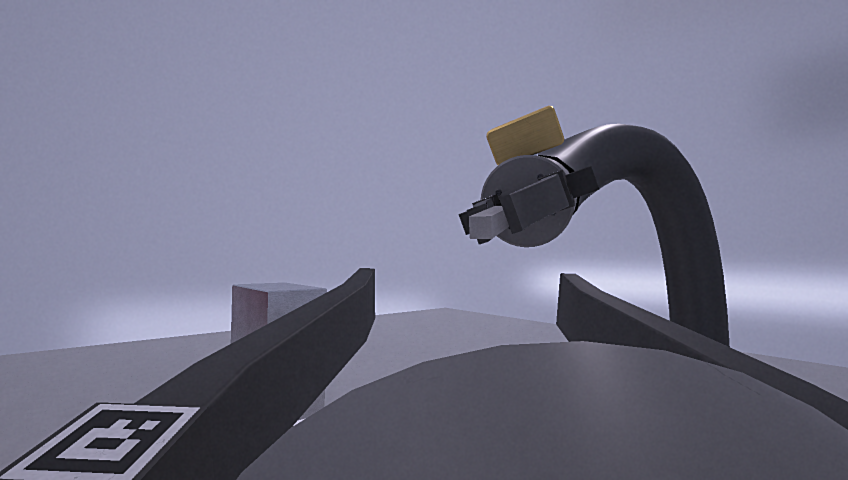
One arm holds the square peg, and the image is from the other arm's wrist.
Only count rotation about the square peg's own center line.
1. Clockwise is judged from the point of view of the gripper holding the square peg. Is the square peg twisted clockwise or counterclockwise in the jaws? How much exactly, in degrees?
counterclockwise, 18°
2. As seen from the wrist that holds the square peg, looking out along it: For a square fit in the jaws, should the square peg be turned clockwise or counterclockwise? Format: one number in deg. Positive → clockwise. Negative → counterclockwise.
18
